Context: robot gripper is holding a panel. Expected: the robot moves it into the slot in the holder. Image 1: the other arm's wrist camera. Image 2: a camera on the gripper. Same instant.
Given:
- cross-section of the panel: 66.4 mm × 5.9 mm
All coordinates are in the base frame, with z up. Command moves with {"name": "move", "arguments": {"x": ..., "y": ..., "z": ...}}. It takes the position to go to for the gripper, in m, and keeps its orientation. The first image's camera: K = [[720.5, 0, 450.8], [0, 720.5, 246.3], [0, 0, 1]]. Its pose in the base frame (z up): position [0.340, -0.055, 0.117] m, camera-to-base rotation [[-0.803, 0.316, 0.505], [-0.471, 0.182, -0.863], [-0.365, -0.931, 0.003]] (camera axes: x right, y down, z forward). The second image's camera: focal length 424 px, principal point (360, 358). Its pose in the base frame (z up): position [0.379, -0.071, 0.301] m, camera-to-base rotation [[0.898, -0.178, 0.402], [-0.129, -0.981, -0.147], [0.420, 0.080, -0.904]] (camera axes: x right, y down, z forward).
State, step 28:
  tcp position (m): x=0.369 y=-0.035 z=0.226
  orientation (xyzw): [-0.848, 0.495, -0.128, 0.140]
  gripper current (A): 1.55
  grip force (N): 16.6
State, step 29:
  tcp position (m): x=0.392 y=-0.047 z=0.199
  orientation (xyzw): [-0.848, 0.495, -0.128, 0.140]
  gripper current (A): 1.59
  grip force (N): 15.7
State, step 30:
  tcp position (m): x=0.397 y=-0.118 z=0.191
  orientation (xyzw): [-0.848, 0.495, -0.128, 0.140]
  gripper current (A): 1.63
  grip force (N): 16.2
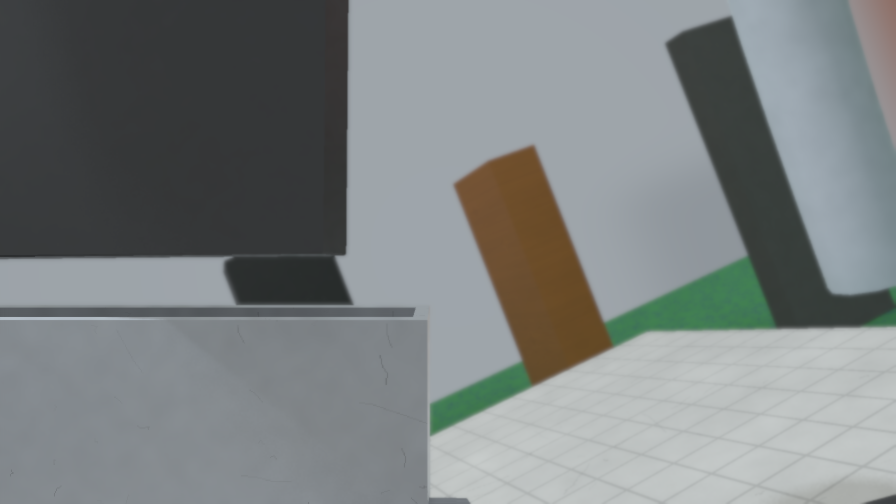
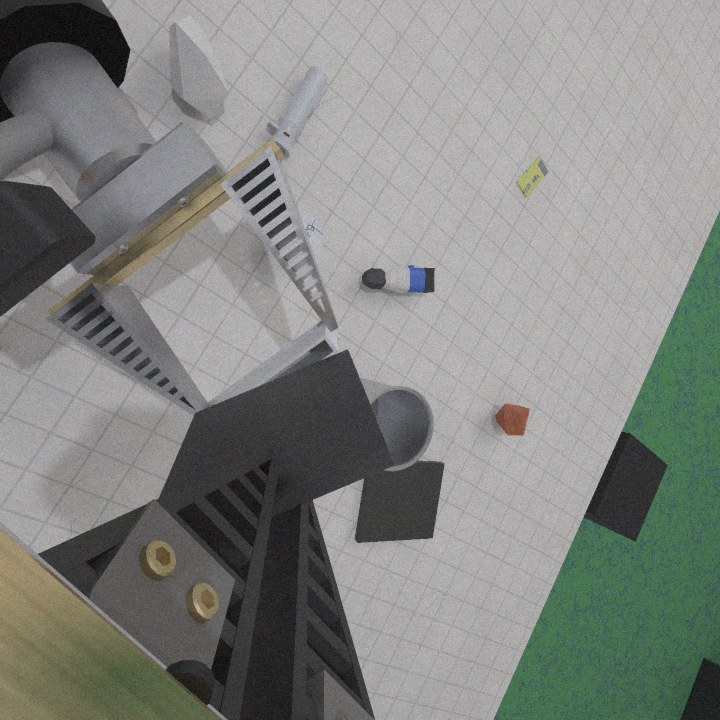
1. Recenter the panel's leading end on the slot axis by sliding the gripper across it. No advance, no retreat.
{"name": "move", "arguments": {"x": 0.392, "y": -0.121, "z": 0.189}}

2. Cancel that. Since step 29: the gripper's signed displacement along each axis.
x=0.005 y=-0.071 z=-0.008

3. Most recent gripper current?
1.63 A
